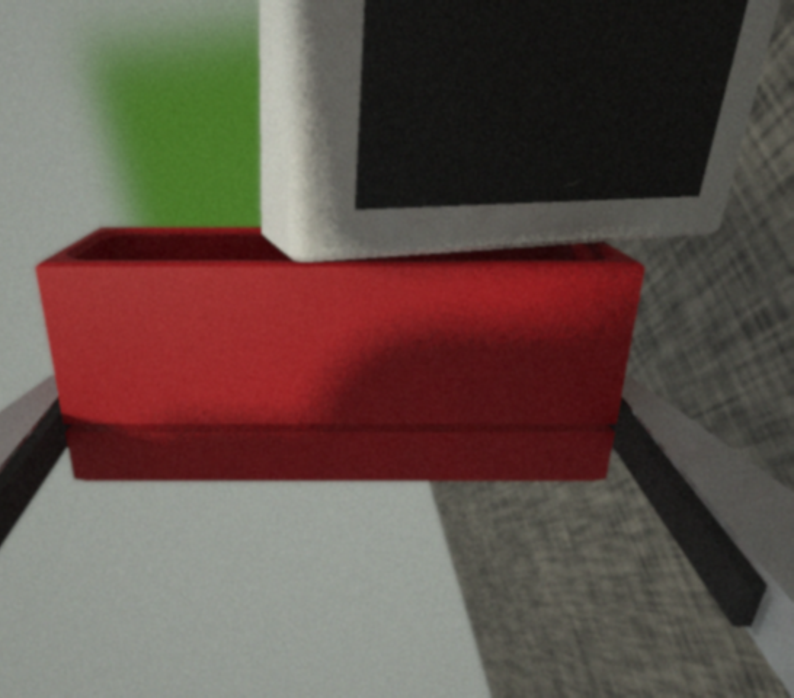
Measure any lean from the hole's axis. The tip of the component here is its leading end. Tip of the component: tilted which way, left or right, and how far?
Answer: 2° to the left
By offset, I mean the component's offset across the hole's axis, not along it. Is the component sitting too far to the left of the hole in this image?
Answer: No
